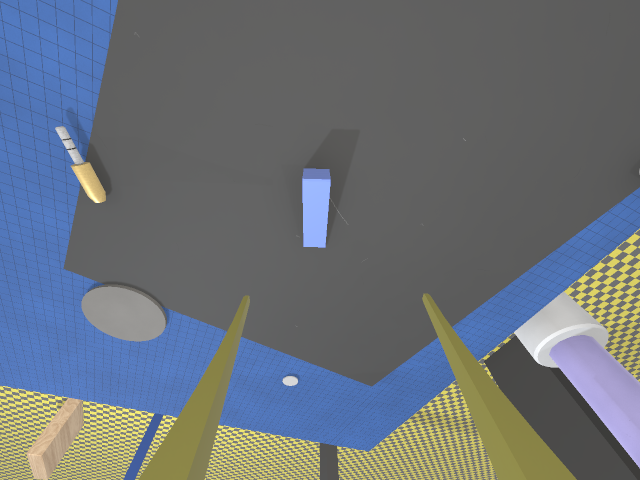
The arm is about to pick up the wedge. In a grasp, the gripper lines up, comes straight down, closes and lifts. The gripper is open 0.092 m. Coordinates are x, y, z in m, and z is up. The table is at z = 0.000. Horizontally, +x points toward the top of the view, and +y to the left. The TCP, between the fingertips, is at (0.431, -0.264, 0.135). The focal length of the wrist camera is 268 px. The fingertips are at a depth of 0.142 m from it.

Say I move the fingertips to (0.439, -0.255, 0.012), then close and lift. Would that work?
Yes

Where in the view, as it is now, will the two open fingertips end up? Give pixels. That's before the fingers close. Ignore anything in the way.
(265, 194) and (367, 193)

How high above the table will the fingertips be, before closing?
0.012 m

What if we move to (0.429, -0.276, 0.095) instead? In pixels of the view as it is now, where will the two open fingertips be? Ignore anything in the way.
(280, 257) and (419, 256)

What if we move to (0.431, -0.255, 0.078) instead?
(253, 240) and (383, 239)

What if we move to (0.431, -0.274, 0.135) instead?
(268, 297) and (441, 295)

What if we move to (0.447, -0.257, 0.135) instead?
(230, 275) and (413, 273)

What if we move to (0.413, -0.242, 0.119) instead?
(222, 302) and (372, 300)

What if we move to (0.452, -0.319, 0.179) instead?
(370, 343) and (628, 339)

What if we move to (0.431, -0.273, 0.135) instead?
(266, 298) and (439, 296)
